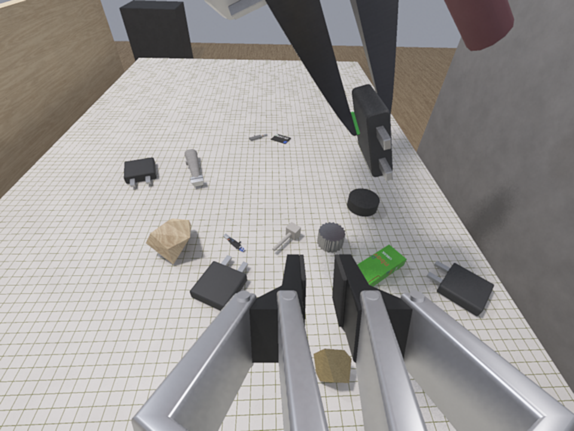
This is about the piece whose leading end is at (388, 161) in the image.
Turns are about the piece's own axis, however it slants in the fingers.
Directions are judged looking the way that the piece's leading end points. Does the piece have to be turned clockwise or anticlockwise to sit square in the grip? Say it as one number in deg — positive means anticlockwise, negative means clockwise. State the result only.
-6
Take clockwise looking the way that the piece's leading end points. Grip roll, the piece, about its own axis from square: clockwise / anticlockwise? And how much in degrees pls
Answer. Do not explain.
6° anticlockwise
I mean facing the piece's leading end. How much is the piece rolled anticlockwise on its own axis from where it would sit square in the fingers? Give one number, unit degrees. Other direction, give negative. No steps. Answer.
-6
